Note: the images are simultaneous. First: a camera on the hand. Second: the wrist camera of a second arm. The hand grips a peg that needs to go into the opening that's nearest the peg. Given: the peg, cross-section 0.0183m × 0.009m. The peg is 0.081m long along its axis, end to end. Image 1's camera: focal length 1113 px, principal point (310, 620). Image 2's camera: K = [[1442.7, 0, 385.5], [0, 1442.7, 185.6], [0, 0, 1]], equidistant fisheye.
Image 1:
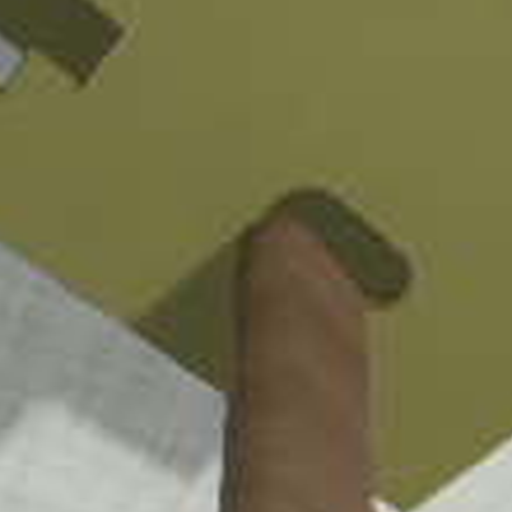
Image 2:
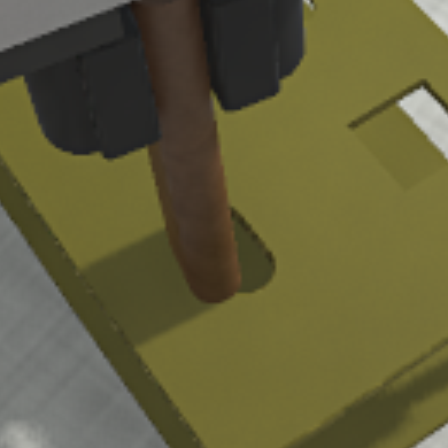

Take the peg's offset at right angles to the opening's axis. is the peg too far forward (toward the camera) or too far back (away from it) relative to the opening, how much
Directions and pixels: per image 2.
too far forward, 1 mm
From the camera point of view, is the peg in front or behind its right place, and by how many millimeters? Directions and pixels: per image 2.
In front, 1 mm
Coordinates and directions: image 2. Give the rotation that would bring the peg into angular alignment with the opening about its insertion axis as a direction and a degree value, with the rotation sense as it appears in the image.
anticlockwise 11 deg
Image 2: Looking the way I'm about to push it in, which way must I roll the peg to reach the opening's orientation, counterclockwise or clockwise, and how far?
Counterclockwise, 11°.
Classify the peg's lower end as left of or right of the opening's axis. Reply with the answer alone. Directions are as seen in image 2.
left
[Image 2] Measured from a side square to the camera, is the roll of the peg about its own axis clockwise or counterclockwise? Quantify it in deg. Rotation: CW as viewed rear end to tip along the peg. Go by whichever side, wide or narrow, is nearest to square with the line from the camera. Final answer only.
12 deg counterclockwise
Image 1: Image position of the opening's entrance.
(337, 256)
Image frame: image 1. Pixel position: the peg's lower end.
(302, 280)
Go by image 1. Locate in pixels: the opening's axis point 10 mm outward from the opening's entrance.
(338, 309)
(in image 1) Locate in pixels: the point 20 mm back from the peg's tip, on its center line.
(301, 393)
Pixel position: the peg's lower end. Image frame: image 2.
(204, 258)
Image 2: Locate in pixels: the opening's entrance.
(230, 248)
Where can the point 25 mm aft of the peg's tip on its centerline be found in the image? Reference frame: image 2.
(189, 183)
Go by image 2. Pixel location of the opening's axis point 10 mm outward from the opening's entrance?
(225, 219)
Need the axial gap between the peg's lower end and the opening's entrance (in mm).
0
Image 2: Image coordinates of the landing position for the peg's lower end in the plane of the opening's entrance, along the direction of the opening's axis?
(204, 258)
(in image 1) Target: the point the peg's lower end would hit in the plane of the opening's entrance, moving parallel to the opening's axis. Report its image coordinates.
(302, 280)
